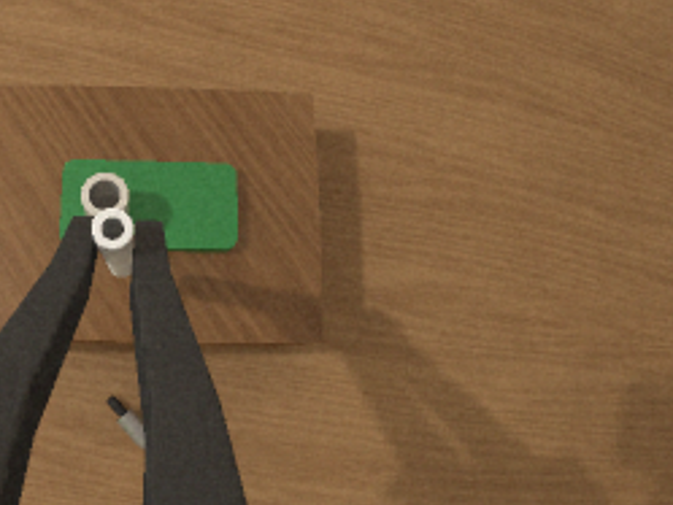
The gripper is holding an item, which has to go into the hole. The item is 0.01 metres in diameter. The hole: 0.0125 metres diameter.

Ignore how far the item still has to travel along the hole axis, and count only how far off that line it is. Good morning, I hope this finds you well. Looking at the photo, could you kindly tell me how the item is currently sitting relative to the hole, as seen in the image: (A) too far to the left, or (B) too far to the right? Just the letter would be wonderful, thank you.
B
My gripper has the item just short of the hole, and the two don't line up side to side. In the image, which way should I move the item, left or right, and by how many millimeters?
Left, 7.1 mm
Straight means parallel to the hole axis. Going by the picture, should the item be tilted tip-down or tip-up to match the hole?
tip-down
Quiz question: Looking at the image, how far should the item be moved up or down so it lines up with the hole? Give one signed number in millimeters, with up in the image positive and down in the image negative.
+28.2 mm
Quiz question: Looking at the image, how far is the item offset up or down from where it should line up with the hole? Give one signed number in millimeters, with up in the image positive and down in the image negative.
-28.2 mm
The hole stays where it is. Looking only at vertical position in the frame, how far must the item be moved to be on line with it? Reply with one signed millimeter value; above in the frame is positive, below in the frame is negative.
+28.2 mm
